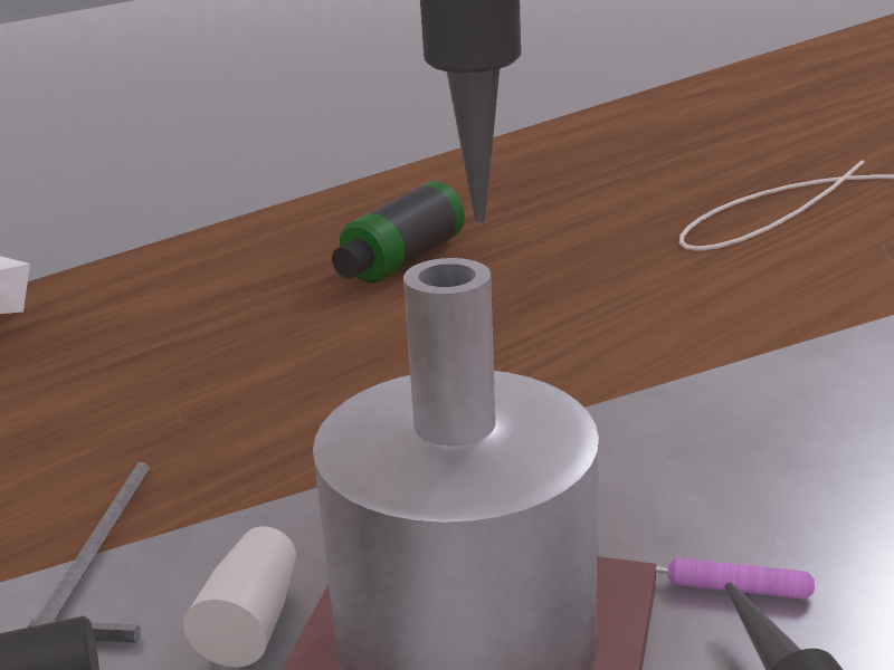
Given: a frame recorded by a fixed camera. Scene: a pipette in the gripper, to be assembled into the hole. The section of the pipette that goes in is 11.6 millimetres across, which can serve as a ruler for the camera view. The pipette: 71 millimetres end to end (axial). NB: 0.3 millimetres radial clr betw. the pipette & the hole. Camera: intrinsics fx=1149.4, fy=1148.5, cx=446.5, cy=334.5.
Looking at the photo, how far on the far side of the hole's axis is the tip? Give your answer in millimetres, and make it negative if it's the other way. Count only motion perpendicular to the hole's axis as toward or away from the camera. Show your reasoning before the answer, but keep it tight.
Tip at (480,220), hole at (447,275)
Gap along the axis ≈ 6.5 mm
Pushed straight in, it lands at (481,248)
Its miss has a component of 25.6 px further from the camera
Scale that way ≈ 1.81 px/mm
Offset = 25.6 / 1.81 = 14.1 mm
Answer: +14.1
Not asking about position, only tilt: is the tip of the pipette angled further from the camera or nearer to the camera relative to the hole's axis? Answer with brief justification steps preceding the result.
Tip at (480,220)
30 mm back along its center line: (473,87)
If it were straight, that would be at (475,86)
The difference has a component of 1.4 px nearer to the camera
At about 1.25 px/mm, that's 1.4 / 1.25 = 1.1 mm
Its back end leans asin(1.1 / 30) = 2° that way, so its tip points further from the camera
Answer: further
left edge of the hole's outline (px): (418,276)
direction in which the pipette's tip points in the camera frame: [0.06, 0.87, 0.48]
